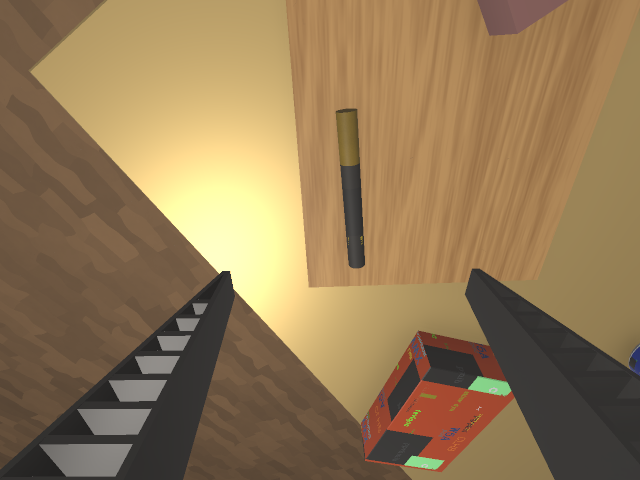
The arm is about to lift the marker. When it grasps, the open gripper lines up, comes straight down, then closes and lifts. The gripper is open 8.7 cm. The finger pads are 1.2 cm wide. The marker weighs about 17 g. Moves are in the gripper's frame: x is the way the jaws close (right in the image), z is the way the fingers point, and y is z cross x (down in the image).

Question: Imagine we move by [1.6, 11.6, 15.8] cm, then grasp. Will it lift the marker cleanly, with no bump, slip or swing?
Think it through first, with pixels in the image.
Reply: Open fingertips: [305, 275] and [394, 274]
Their height above the table: 1.2 cm
Way in: clear.
Between the pads: nothing. They close 0.4 cm to the side of it.
Answer: No.
